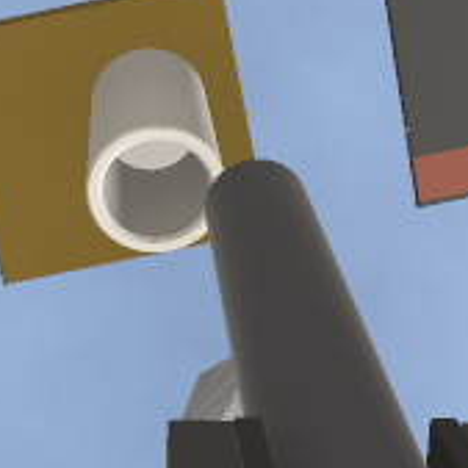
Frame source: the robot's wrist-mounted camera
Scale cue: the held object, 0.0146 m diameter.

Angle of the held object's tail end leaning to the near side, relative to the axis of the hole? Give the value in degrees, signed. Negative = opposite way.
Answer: 2

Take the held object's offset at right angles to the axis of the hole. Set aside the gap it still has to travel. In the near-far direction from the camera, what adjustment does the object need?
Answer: Move it nearer the camera.

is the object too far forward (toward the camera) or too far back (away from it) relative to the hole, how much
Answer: too far back, 4.6 mm
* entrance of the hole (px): (156, 191)
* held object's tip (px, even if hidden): (255, 204)
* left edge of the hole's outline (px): (103, 201)
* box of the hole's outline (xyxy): [102, 142, 209, 239]
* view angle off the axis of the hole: 27 degrees
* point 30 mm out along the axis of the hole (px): (167, 319)
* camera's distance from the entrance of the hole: 13.6 cm
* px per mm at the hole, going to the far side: 6.5
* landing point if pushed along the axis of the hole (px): (255, 203)
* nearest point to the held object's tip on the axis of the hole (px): (156, 192)
